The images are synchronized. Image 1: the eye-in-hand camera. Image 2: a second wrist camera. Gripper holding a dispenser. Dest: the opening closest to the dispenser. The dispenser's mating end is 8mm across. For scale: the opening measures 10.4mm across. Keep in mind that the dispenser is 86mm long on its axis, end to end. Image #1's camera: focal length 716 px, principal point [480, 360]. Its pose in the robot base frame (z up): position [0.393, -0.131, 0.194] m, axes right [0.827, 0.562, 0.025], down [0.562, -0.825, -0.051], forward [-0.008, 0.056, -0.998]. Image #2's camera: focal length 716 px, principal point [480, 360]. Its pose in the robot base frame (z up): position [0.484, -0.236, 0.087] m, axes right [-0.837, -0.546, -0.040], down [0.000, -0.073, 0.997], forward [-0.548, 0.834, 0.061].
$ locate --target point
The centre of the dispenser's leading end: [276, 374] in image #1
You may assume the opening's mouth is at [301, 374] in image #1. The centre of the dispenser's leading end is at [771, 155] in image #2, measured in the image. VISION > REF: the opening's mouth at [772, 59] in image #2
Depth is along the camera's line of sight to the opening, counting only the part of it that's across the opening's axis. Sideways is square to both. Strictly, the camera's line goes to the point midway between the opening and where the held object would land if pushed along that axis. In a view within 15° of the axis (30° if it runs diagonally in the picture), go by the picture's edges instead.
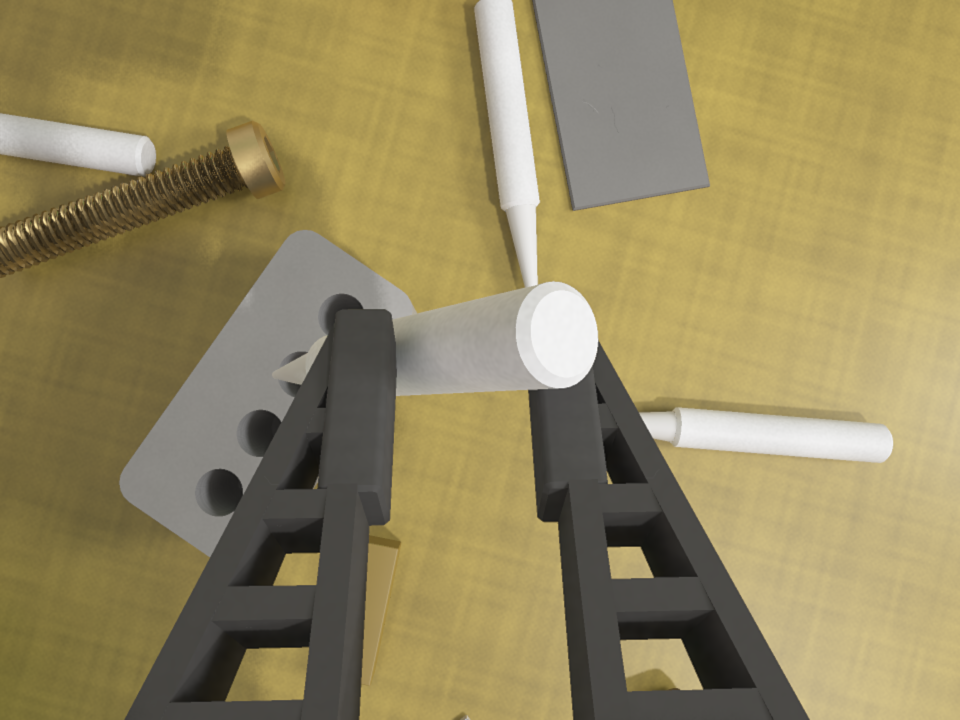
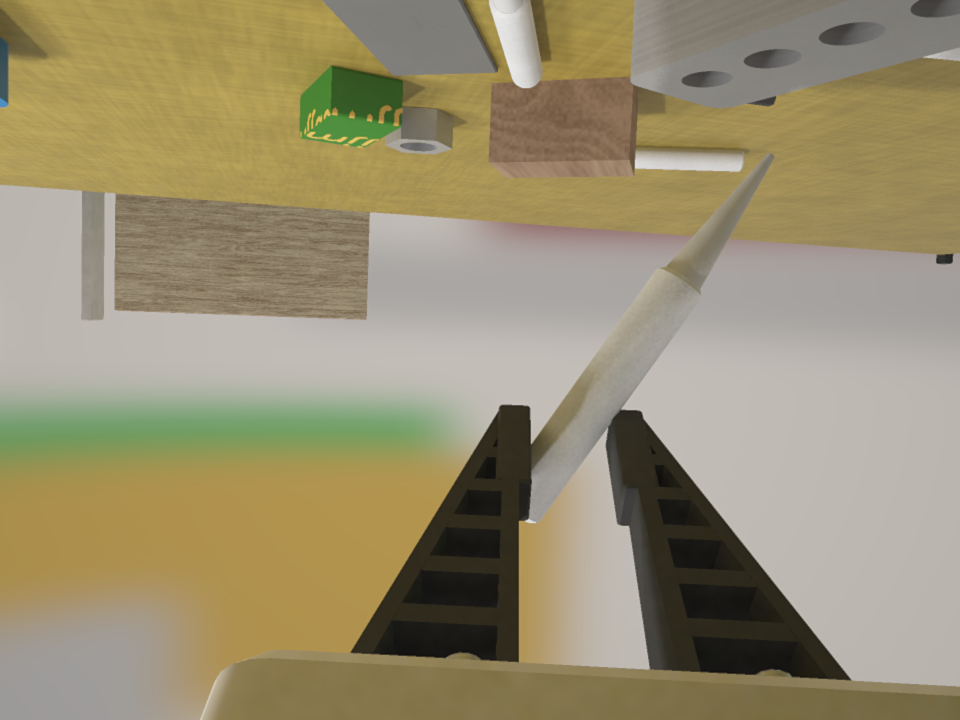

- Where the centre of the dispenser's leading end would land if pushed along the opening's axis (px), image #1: [297, 377]
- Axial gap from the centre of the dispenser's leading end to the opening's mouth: 18.4 mm
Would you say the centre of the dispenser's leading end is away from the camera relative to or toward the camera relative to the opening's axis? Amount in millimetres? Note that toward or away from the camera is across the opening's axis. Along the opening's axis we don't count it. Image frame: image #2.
0.3 mm toward
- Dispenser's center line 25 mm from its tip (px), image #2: [694, 262]
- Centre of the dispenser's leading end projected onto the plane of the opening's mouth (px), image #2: [777, 58]
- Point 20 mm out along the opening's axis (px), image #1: [278, 371]
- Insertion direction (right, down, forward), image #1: [-0.02, 0.05, 1.00]
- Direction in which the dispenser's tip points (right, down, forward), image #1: [-0.56, 0.06, 0.83]
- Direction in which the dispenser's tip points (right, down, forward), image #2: [0.57, -0.82, -0.08]
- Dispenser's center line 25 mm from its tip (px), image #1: [324, 368]
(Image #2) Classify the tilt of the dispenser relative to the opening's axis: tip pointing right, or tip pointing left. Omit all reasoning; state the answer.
Right
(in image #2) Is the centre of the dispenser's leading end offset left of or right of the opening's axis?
Right
